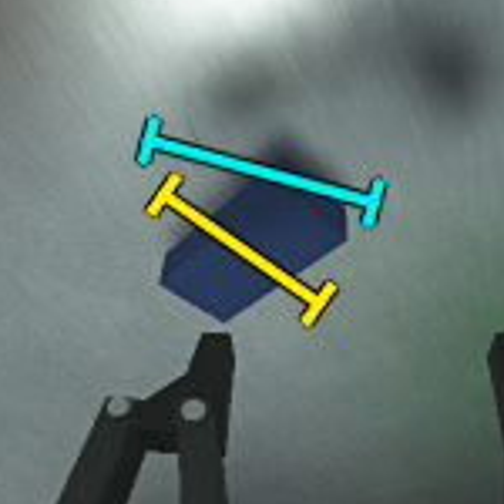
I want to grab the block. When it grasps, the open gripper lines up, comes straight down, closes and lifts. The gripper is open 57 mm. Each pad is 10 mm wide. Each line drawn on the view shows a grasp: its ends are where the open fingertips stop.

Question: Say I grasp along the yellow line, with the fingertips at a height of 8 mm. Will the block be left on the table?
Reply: No
